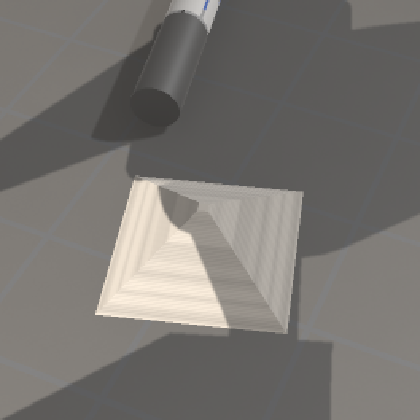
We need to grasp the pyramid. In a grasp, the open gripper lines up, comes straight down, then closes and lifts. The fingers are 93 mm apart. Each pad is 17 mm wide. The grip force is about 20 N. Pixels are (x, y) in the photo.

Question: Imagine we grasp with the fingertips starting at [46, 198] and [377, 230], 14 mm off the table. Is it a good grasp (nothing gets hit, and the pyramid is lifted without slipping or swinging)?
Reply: No.
